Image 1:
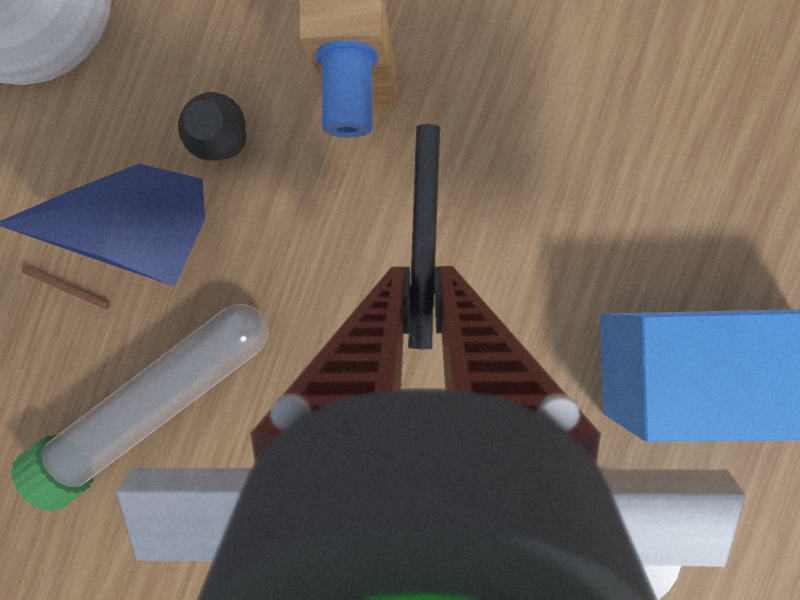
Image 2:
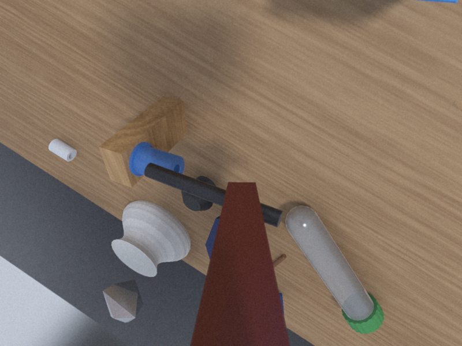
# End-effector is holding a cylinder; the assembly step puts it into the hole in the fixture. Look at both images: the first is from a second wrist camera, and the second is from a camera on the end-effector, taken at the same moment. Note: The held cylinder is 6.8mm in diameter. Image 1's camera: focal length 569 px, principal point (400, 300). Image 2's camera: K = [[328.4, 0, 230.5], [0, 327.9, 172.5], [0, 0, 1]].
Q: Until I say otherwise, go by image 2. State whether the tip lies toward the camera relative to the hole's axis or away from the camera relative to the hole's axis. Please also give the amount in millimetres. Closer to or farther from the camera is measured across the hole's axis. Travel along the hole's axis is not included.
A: 40.5 mm toward

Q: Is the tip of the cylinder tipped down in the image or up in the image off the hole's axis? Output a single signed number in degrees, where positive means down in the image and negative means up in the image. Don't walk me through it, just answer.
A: -2

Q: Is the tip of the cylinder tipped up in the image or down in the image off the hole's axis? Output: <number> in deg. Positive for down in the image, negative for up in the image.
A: -2

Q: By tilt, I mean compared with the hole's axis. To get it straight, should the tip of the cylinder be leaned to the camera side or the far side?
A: Lean it 2° to the far side.

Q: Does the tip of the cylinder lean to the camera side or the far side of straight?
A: It leans to the camera side, by 2°.
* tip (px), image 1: (428, 127)
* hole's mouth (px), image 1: (347, 130)
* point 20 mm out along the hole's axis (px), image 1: (348, 189)
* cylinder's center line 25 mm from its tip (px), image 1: (424, 216)
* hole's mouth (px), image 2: (176, 170)
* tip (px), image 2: (149, 169)
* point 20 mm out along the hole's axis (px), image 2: (207, 180)
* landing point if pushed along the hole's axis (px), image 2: (132, 164)
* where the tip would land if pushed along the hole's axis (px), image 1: (427, 95)

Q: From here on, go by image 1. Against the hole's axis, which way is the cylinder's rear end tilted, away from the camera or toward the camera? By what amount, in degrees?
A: 0°
